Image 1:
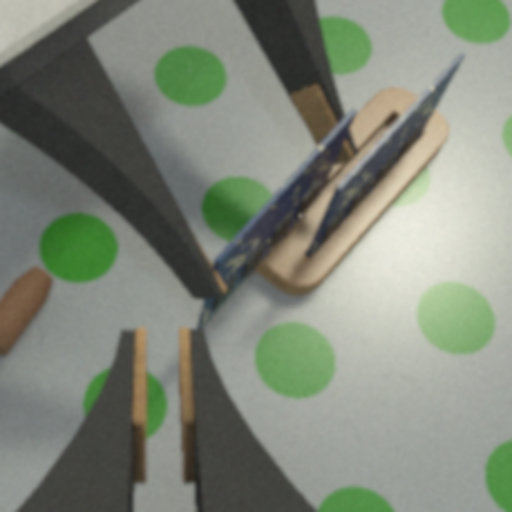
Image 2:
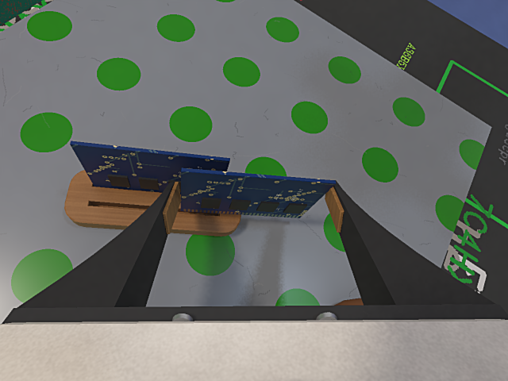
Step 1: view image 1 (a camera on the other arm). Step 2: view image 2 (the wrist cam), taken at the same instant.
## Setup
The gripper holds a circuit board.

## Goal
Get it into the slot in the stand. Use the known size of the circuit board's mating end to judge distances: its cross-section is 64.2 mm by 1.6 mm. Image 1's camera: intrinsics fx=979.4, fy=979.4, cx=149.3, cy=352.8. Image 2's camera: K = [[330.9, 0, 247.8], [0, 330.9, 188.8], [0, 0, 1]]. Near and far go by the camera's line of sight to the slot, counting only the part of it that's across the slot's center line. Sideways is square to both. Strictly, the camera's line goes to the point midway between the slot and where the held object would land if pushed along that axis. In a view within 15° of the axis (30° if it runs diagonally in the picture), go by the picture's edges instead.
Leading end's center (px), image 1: (260,259)
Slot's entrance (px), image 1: (341,172)
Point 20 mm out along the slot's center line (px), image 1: (356,138)
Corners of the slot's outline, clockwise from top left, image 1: (393,111), (399,115), (285,238), (279,233)
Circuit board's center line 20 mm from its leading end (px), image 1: (271,229)
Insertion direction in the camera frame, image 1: [-0.06, 0.36, 0.93]
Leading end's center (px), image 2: (242,213)
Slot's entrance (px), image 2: (156,208)
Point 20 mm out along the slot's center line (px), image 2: (153,193)
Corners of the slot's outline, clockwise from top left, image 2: (89,200), (219,211), (218,215), (88,205)
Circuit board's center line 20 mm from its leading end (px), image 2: (249,200)
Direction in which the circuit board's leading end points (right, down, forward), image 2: [-0.19, 0.39, 0.90]
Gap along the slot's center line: 1.3 mm
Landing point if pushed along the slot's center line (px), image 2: (241,214)
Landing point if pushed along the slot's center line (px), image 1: (260,261)

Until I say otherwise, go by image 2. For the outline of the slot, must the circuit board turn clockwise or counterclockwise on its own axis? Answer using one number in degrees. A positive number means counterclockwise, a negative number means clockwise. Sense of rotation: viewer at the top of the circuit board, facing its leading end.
-1

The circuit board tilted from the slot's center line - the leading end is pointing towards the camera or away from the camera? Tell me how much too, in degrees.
0°

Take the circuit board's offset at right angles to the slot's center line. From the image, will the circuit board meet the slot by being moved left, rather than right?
Yes
